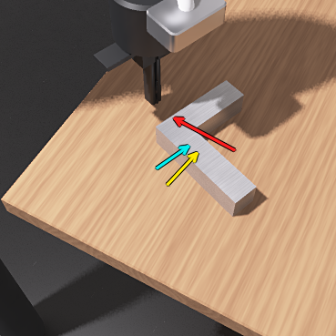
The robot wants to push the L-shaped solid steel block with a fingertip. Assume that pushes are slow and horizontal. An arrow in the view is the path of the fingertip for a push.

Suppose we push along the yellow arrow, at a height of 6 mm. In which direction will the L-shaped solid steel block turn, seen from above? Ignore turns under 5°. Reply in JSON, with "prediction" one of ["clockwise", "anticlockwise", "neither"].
{"prediction": "neither"}
